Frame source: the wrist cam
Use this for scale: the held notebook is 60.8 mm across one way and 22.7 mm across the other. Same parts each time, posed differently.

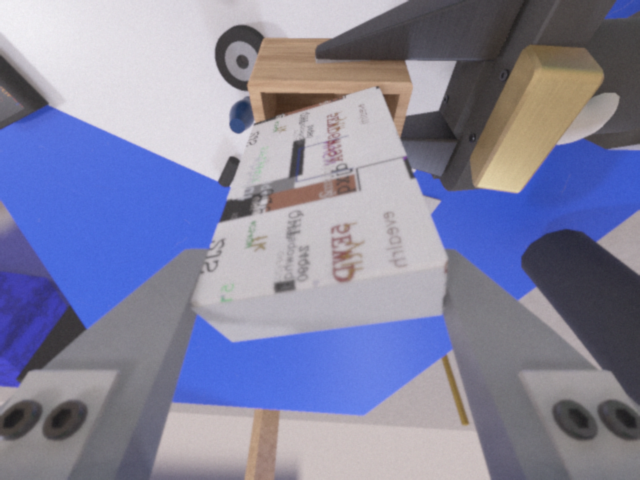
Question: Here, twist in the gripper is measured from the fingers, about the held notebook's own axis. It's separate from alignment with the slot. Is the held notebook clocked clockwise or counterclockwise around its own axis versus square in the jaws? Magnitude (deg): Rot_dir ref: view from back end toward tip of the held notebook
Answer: Counterclockwise, 16°

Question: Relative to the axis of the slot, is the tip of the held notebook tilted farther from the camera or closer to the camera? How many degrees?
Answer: Farther, 9°

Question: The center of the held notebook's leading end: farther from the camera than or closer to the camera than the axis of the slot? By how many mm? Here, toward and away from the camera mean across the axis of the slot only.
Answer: Farther, 1 mm

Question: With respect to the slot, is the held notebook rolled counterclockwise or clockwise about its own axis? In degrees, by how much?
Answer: Counterclockwise, 16°

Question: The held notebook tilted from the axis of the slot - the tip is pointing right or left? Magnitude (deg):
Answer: Left, 2°
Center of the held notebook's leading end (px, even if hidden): (320, 126)
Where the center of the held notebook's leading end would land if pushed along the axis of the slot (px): (320, 121)
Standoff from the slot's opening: 4 mm

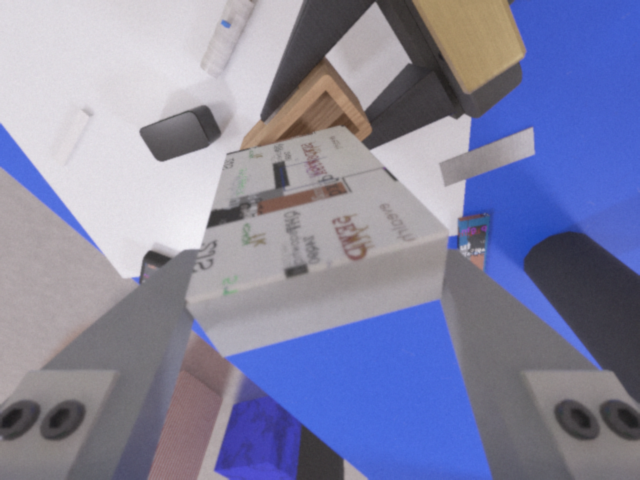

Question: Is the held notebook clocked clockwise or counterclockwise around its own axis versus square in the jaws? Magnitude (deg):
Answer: Counterclockwise, 11°

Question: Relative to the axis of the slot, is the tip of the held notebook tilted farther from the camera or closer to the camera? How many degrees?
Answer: Farther, 9°

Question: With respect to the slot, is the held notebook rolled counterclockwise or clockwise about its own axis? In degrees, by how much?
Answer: Clockwise, 33°

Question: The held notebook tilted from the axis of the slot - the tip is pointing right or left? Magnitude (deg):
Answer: Left, 7°
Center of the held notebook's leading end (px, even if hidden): (290, 159)
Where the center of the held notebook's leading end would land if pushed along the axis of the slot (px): (290, 153)
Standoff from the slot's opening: 7 mm

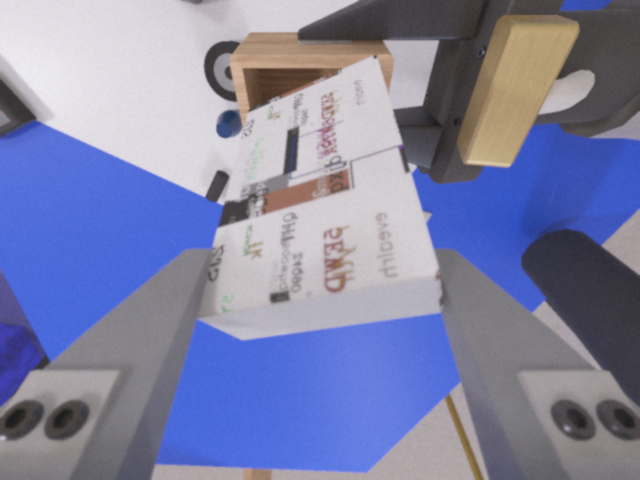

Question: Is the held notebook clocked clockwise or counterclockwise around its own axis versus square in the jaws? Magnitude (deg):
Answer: Counterclockwise, 22°

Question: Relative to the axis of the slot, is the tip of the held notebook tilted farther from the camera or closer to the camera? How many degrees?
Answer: Closer, 8°

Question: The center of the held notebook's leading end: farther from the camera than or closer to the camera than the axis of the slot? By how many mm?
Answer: Closer, 1 mm

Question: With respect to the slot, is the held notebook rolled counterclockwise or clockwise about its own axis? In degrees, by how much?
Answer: Counterclockwise, 22°

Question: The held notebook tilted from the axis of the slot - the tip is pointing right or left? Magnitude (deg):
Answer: Left, 1°
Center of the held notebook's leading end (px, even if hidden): (317, 105)
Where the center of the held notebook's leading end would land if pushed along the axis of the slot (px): (317, 96)
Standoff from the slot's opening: 11 mm

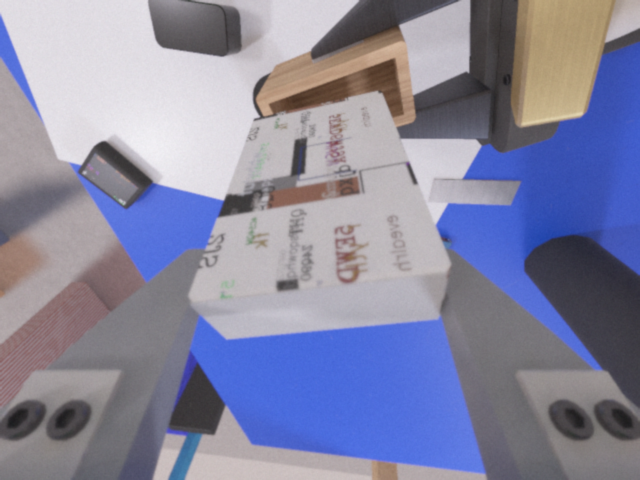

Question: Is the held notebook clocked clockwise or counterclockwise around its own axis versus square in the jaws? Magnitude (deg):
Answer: Counterclockwise, 12°

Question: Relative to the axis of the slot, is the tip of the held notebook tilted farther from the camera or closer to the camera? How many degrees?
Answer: Farther, 2°

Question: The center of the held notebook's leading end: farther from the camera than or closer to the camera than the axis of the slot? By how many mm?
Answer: Farther, 5 mm

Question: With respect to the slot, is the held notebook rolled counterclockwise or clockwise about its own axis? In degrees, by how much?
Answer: Clockwise, 8°

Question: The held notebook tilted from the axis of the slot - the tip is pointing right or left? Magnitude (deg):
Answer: Left, 5°
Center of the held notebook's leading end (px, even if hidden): (320, 126)
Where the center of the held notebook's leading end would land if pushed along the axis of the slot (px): (322, 115)
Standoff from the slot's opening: 12 mm
